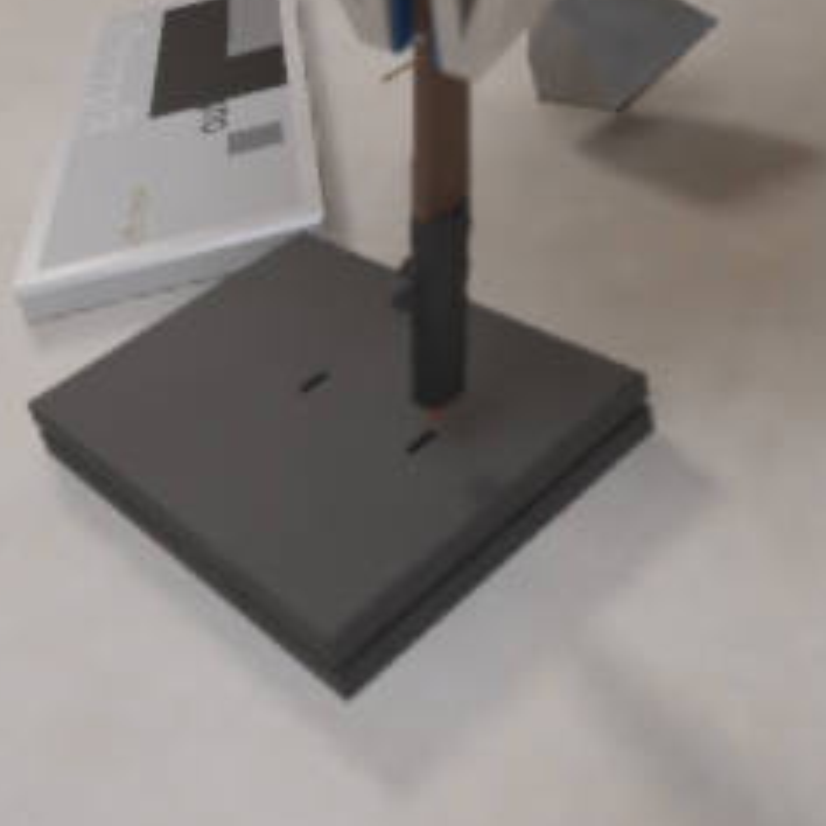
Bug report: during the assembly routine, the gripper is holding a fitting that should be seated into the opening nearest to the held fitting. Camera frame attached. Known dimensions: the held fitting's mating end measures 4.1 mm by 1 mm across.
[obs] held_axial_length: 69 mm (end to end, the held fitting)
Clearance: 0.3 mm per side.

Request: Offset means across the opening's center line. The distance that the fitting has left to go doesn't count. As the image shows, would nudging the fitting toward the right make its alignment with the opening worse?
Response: Yes
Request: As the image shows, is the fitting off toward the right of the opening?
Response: Yes
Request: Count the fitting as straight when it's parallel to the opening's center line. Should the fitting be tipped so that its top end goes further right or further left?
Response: left
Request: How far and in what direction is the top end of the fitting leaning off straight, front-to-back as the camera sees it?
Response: 15° toward the camera
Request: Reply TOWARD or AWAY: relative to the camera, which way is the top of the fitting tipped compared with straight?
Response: TOWARD
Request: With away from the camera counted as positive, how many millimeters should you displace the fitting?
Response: 2.1 mm
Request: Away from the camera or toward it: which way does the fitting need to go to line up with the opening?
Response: away
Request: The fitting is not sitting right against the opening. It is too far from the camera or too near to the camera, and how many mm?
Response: Too near to the camera, by 2.1 mm.
